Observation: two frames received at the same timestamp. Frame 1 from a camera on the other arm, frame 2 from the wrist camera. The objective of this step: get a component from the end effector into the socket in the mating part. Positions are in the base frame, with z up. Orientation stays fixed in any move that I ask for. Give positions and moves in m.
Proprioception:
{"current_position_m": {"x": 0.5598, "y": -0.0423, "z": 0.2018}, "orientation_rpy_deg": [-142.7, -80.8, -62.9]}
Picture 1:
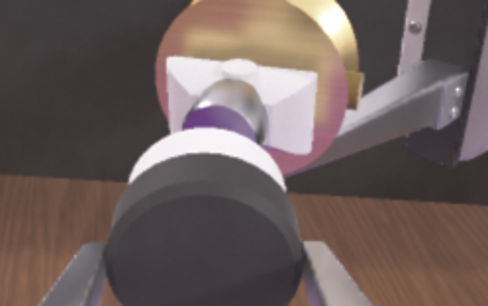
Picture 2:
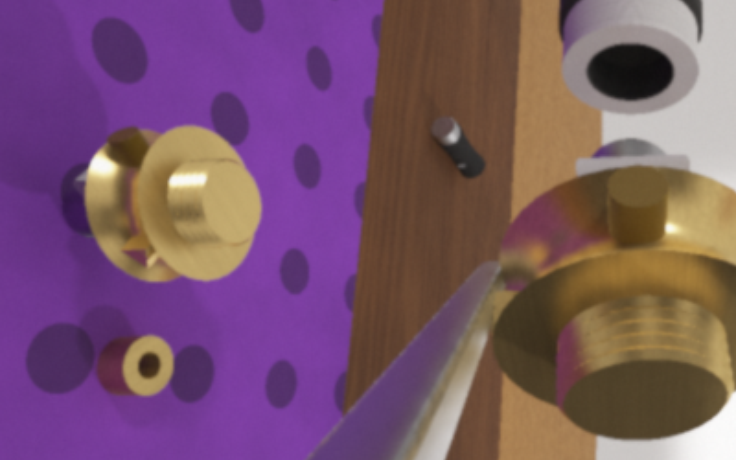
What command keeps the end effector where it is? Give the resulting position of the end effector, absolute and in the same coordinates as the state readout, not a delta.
{"x": 0.5598, "y": -0.0423, "z": 0.2018}
